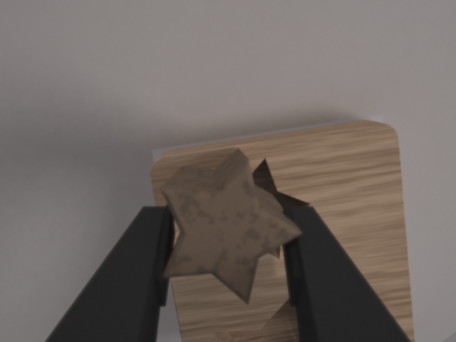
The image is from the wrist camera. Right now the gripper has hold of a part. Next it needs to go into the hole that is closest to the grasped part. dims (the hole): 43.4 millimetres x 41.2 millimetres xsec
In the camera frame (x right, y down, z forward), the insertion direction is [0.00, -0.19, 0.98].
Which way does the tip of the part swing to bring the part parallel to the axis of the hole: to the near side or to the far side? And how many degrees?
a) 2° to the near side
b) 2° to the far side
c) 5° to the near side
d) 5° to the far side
c
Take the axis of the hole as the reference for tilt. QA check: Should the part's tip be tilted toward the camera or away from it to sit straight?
The tip should be tilted 5° toward the camera.
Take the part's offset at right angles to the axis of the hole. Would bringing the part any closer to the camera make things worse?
Yes
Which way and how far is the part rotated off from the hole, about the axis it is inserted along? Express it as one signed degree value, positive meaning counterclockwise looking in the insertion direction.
-9°
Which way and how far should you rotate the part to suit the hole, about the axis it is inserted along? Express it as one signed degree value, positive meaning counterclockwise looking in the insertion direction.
+9°
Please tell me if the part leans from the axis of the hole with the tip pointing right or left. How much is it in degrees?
left, 1°
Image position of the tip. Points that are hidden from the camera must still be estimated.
(222, 194)
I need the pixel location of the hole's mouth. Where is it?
(255, 212)
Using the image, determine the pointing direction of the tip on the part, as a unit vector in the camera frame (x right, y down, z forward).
[-0.02, -0.10, 1.00]
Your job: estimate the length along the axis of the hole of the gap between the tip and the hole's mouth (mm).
2 mm
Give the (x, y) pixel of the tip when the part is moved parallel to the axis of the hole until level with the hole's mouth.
(222, 193)
